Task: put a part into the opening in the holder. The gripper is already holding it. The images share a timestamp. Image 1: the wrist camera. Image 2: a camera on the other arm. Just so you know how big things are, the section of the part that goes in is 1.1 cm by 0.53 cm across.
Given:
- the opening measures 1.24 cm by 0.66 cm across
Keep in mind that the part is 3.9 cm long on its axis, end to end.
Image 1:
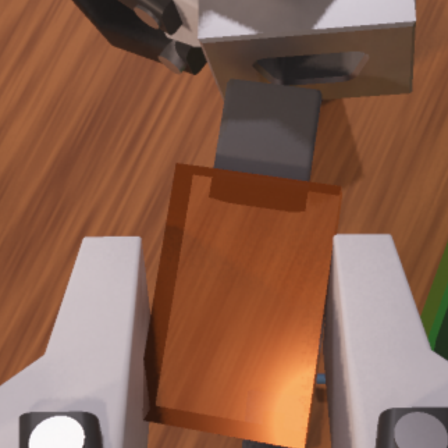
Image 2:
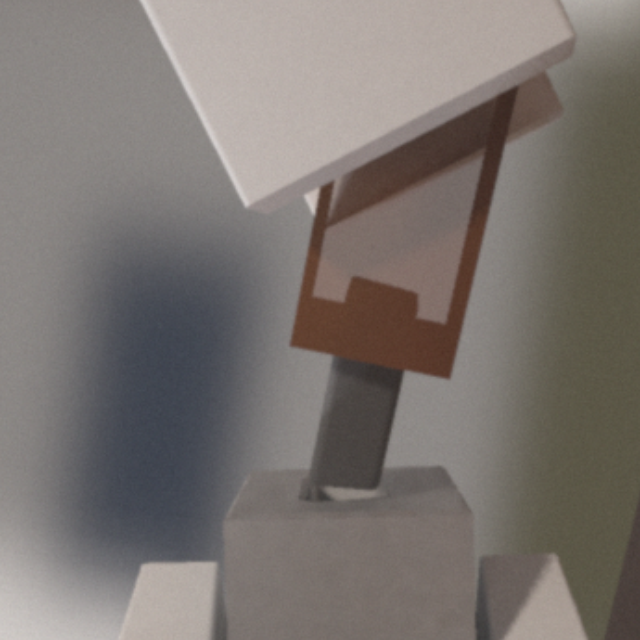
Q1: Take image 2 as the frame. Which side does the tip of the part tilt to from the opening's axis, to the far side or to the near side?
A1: far side
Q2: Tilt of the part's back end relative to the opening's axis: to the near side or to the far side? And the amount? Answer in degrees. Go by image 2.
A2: 12° to the near side
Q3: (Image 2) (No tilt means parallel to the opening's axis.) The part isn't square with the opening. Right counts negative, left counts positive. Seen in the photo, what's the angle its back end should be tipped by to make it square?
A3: 13°
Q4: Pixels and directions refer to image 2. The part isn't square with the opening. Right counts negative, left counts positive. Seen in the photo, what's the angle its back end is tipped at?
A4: -13°
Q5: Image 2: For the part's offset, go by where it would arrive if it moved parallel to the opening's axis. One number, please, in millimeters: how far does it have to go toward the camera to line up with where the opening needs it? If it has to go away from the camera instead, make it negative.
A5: -4 mm
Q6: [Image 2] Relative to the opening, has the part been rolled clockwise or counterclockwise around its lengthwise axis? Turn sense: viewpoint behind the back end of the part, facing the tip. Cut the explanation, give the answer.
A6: clockwise
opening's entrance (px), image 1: (311, 69)
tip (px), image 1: (276, 88)
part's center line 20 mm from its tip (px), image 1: (250, 259)
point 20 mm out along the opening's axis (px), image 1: (318, 234)
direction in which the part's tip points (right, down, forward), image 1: [0.15, -0.98, 0.14]
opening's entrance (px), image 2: (347, 487)
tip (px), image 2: (346, 468)
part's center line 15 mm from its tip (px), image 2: (386, 279)
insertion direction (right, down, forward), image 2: [0.02, 0.99, 0.10]
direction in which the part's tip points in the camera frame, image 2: [-0.19, 0.94, 0.30]
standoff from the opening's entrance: 2 mm
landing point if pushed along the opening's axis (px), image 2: (347, 495)
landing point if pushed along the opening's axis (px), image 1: (276, 72)
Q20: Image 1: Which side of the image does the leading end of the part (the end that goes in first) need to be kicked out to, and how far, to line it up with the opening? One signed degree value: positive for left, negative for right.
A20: 10°
